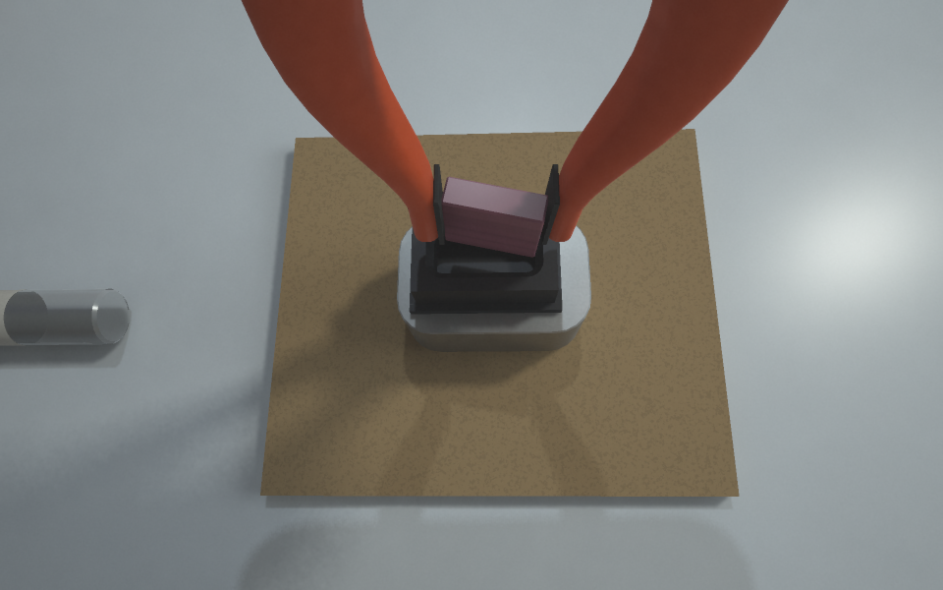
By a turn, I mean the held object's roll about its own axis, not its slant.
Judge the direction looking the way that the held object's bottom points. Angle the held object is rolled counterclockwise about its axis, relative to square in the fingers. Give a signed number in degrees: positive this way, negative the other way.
-11.8
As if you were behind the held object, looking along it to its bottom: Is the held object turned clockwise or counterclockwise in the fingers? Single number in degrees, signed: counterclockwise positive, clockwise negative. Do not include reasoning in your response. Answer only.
-11.8
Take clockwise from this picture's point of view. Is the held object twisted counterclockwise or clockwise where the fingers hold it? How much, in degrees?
clockwise, 11.8°
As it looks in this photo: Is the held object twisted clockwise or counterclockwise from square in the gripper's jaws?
clockwise
